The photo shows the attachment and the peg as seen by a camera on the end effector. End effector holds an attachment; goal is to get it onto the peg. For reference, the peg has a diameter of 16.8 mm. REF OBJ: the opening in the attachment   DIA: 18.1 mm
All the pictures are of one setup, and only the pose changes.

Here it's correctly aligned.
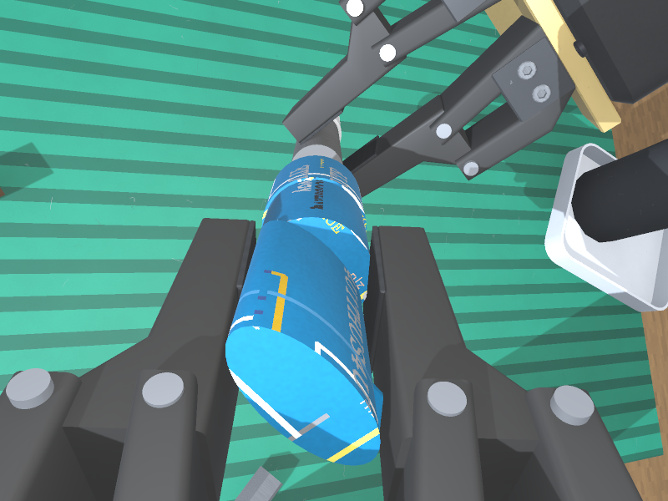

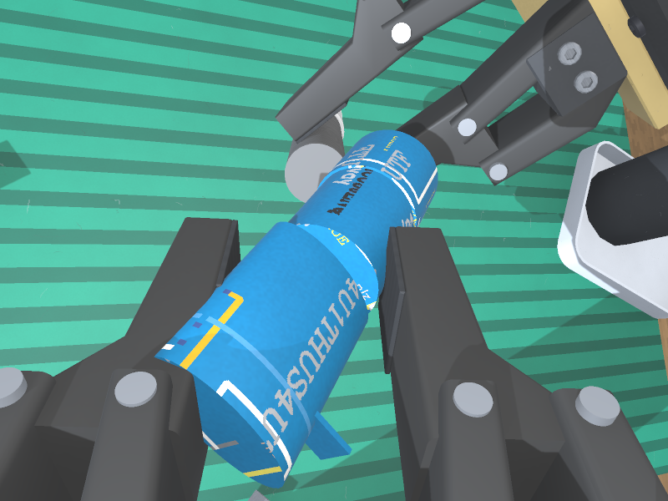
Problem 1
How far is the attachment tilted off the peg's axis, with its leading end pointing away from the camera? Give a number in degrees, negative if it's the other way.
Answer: -6.7
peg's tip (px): [316, 174]
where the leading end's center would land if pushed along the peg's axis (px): [387, 166]
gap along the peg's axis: 8.0 mm

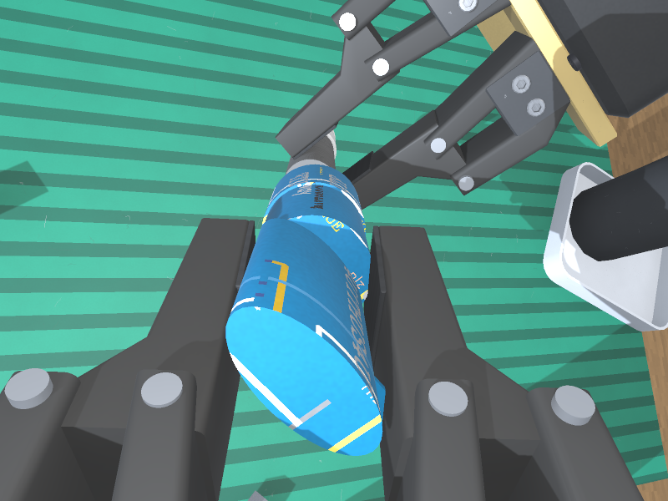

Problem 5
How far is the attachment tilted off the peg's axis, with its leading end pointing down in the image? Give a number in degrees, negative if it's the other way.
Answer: +1.1
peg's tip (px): [310, 186]
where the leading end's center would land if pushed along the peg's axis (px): [316, 185]

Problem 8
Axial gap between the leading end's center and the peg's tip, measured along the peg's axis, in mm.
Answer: Hard to tell when looking along the axis: probably 16 to 34 mm. A look from the side would settle it.
